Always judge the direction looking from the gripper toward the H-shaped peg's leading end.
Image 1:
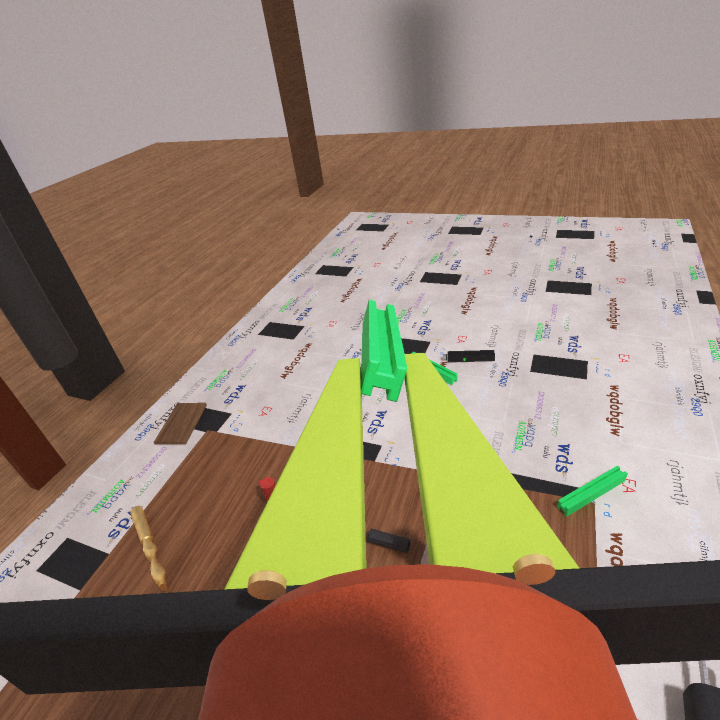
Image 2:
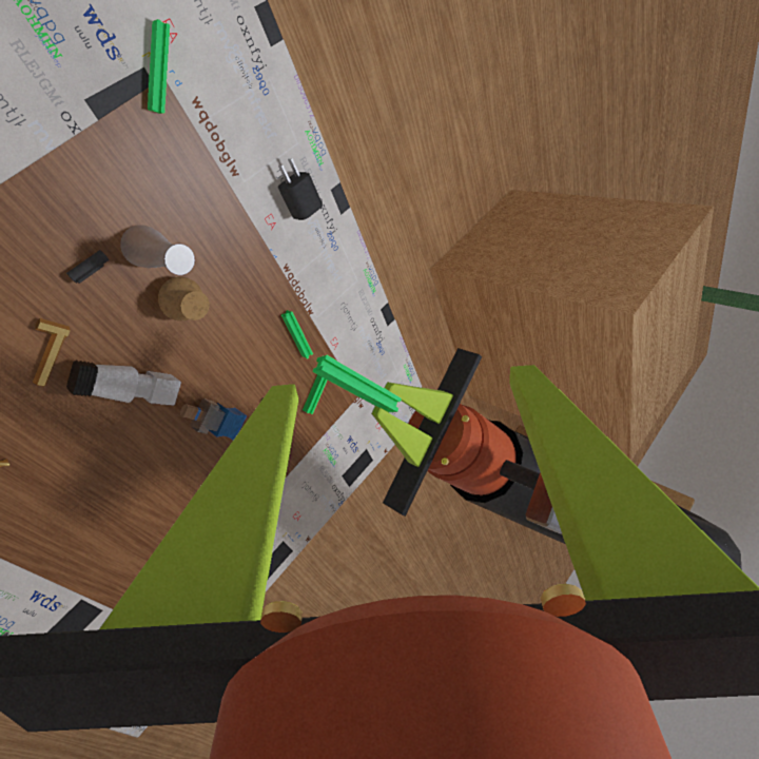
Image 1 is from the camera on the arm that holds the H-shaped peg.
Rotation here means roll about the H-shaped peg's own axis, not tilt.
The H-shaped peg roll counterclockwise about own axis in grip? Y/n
No
